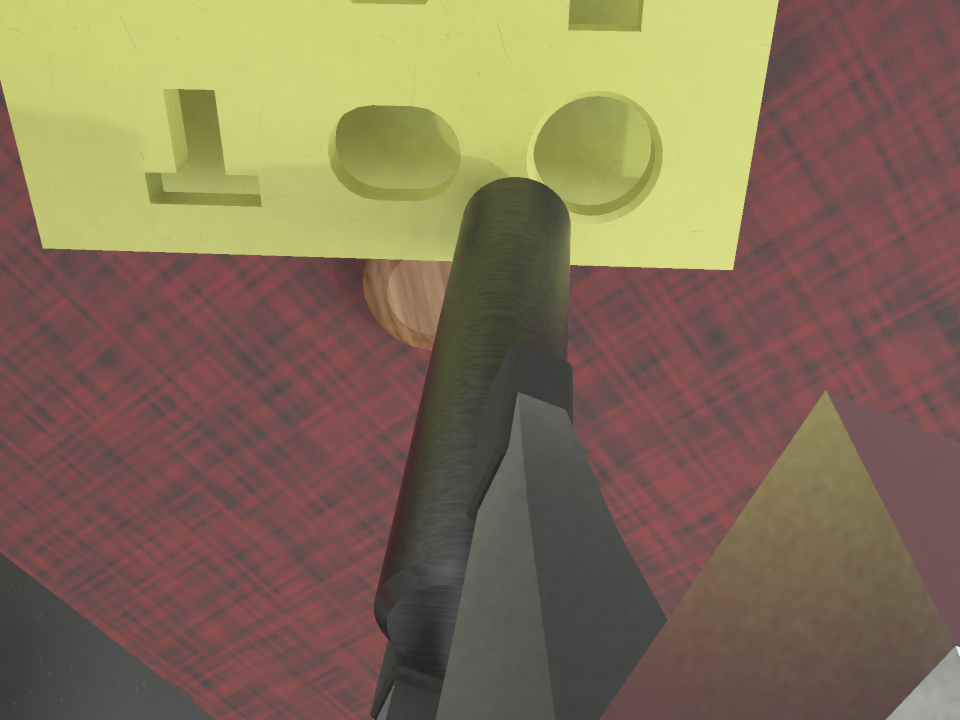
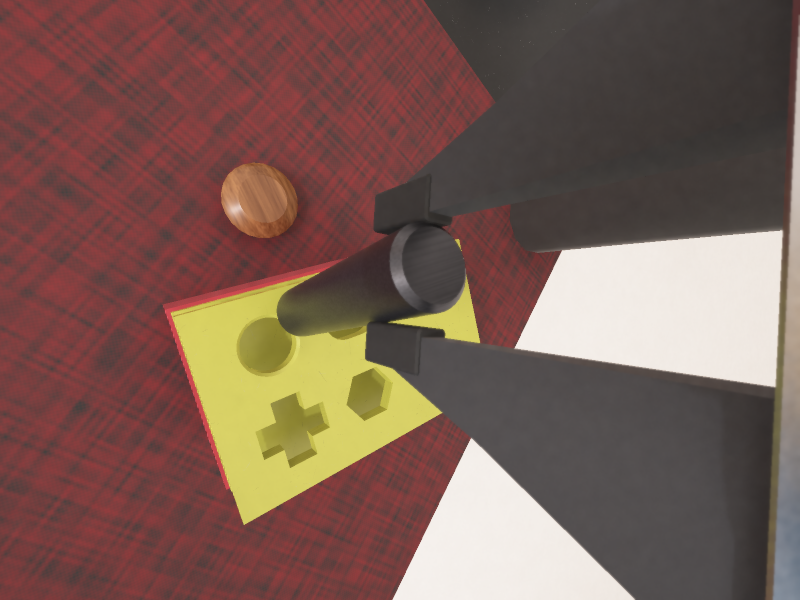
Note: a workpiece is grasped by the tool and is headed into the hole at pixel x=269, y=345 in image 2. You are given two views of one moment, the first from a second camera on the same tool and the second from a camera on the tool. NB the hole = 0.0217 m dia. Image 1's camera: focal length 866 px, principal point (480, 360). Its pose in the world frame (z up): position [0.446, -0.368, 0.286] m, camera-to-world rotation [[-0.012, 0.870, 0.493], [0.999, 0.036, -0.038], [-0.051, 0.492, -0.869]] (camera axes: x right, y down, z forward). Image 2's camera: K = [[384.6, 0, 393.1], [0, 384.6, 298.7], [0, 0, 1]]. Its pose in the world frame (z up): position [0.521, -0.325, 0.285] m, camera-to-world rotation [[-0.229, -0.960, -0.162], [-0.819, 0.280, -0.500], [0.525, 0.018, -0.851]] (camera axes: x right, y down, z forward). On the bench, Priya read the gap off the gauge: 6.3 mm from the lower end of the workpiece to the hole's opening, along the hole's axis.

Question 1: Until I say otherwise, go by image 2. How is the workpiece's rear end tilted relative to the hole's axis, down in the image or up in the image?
Up
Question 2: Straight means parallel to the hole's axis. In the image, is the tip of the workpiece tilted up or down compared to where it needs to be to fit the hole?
down
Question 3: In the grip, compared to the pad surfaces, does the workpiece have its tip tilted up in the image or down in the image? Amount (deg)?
Down, 9°
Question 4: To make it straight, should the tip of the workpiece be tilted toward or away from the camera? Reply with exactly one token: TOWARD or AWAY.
TOWARD
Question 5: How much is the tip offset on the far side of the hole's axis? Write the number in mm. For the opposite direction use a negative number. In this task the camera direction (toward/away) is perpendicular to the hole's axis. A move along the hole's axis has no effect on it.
5.4
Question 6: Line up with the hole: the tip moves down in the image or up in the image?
Down
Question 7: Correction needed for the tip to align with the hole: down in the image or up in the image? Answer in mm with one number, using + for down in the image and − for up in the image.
15.6
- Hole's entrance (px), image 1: (594, 159)
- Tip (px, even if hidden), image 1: (516, 222)
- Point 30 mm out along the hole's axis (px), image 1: (607, 219)
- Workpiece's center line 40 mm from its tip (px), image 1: (499, 361)
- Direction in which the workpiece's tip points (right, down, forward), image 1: [0.10, -0.61, 0.78]
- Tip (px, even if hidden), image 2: (300, 311)
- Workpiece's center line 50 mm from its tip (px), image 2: (358, 291)
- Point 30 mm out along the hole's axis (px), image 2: (293, 356)
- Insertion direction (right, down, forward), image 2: [-0.53, -0.02, 0.85]
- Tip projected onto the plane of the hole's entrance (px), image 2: (295, 311)
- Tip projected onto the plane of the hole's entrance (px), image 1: (517, 210)
